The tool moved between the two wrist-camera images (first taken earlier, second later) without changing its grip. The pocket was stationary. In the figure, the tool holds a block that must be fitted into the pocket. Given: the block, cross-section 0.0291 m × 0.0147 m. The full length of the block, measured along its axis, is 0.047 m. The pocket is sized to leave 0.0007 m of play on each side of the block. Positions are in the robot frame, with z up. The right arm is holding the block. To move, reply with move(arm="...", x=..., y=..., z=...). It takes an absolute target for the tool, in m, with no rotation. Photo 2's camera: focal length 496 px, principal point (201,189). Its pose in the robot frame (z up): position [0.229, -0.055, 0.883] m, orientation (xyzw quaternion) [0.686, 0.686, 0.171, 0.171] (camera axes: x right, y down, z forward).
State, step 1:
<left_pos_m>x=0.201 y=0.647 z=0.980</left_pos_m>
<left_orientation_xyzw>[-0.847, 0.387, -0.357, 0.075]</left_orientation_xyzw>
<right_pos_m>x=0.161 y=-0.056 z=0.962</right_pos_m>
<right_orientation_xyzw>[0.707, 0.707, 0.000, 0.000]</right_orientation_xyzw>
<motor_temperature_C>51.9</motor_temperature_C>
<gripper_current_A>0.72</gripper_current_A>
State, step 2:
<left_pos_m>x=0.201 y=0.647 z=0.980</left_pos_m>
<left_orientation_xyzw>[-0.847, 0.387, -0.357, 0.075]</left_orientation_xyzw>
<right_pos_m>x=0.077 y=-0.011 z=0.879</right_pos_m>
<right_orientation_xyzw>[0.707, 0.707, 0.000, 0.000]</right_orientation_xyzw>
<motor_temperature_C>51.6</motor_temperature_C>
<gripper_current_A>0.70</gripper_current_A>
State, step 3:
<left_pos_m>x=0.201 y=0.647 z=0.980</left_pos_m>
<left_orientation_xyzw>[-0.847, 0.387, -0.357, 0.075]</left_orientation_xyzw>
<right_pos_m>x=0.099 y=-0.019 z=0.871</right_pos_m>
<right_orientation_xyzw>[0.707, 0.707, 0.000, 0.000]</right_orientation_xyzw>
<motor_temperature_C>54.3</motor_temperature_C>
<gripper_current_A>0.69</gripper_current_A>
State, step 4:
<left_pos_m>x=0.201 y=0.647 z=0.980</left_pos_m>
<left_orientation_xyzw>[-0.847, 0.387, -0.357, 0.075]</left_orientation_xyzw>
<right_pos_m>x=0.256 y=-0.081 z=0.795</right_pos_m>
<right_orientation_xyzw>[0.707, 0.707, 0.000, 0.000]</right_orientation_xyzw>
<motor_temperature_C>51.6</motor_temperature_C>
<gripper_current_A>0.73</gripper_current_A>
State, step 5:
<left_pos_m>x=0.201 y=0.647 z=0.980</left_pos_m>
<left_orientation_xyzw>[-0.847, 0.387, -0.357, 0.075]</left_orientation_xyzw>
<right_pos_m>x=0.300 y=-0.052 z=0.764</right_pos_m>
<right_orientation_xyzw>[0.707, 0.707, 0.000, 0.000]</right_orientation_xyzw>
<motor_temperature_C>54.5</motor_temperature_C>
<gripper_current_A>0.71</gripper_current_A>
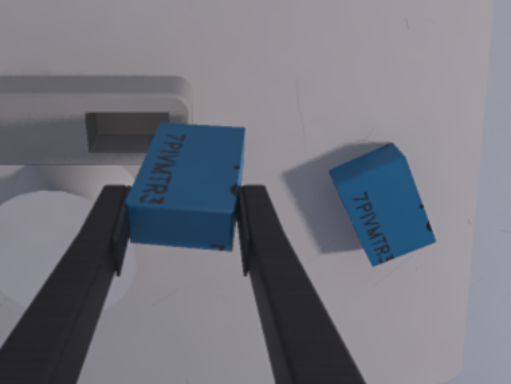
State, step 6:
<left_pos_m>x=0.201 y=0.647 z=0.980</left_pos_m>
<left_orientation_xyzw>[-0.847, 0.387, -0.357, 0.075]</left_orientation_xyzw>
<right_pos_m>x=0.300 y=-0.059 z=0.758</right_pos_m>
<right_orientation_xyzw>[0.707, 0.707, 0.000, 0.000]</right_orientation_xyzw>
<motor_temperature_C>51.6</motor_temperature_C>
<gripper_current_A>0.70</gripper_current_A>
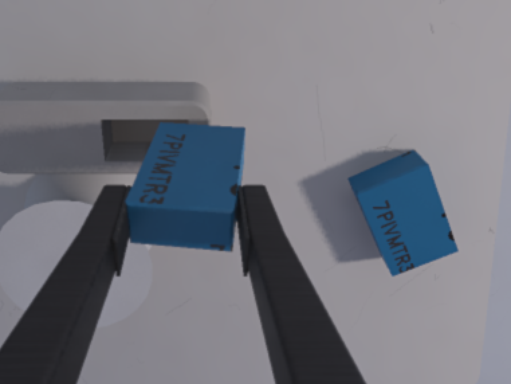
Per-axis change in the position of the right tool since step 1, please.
x=0.139 y=-0.003 z=-0.204
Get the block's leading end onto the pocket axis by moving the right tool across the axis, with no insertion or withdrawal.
move(arm="right", x=0.301, y=-0.079, z=0.758)
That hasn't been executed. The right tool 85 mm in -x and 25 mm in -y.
move(arm="right", x=0.215, y=-0.084, z=0.758)
